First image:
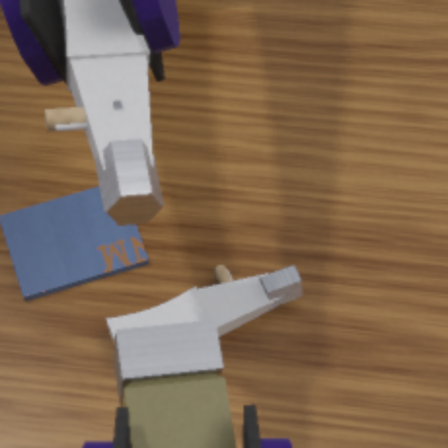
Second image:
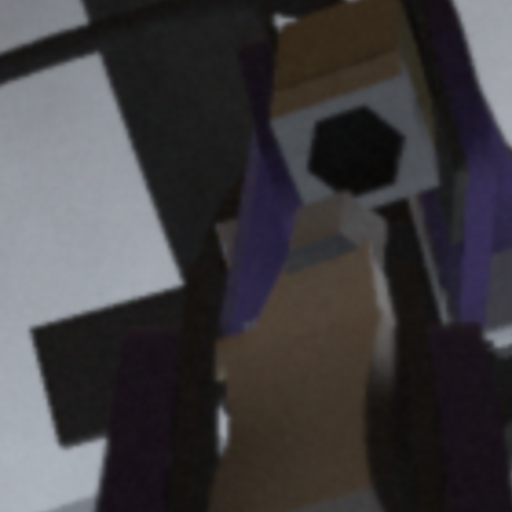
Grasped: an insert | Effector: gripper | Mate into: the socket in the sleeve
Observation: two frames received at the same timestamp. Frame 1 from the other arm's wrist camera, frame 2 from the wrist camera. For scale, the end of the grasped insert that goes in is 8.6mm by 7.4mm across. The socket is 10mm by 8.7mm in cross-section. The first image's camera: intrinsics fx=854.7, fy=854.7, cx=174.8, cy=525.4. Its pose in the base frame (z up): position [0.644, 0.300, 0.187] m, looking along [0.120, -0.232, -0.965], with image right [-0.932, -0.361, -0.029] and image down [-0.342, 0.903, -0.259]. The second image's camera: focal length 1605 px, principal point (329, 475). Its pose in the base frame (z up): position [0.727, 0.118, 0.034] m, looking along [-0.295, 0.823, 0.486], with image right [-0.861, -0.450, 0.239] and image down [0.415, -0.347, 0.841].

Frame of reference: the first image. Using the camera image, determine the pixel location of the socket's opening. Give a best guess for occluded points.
(162, 342)

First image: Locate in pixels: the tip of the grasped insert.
(134, 210)

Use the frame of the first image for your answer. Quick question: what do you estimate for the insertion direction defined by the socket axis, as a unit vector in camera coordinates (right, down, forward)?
[0.15, 0.97, -0.18]

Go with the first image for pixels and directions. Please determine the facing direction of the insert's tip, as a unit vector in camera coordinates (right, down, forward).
[0.18, 0.96, -0.23]

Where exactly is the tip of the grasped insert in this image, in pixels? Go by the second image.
(338, 236)

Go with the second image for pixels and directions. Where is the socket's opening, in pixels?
(355, 153)

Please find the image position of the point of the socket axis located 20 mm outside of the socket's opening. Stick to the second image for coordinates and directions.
(356, 250)

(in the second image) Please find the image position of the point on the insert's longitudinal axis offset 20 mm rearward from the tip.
(323, 350)

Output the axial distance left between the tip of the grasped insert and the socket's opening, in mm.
21.2

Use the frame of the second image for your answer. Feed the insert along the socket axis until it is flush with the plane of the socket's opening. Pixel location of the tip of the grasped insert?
(339, 134)

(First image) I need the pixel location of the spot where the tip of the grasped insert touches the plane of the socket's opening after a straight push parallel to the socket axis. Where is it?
(155, 350)

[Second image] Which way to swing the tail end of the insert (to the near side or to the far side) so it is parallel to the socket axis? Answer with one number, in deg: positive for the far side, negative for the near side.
2

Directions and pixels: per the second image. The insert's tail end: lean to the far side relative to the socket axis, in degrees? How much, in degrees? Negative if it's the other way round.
-2

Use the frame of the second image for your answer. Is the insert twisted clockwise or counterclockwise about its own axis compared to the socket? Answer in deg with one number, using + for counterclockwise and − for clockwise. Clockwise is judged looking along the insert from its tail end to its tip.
2

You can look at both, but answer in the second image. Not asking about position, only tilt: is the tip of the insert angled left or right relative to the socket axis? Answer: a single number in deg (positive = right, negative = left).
3

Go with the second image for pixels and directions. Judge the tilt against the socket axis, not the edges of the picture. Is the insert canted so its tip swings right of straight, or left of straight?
Right

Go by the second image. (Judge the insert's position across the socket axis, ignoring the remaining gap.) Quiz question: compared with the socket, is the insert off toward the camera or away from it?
Toward it
